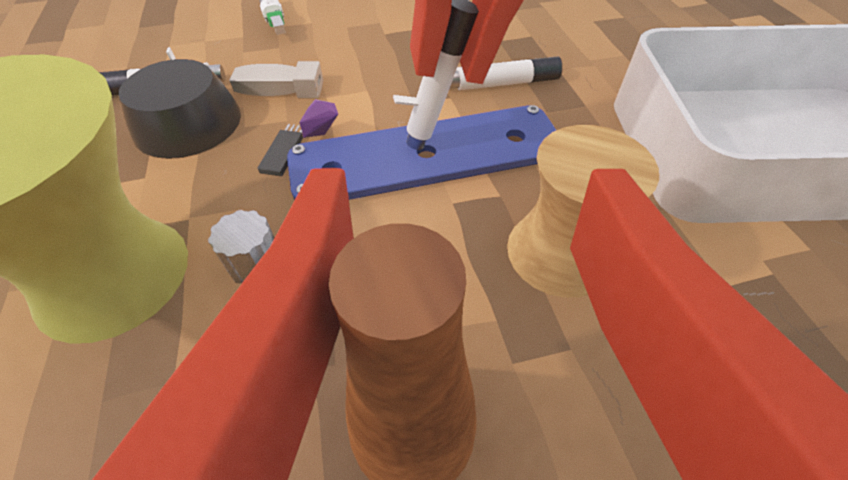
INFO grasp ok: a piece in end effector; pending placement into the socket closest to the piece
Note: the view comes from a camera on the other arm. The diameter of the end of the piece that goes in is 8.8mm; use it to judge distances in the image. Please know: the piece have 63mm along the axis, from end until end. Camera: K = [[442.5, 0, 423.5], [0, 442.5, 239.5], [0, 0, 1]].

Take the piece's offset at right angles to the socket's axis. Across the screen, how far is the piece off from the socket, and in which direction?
5.2 mm to the left
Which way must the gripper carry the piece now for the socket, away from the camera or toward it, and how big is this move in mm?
Toward the camera, 3.7 mm.
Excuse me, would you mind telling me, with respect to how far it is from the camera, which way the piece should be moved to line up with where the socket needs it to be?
Nearer the camera
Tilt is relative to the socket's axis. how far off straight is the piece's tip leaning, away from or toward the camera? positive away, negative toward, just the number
-4°
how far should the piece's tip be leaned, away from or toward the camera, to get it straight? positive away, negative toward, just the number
+4°
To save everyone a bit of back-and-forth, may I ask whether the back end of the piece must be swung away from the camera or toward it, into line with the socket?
Toward
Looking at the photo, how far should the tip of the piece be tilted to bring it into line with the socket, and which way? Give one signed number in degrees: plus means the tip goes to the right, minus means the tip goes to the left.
17°
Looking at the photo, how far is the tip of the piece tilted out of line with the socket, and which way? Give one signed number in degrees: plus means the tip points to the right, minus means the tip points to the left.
-17°
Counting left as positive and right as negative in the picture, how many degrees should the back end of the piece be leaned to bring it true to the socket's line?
17°
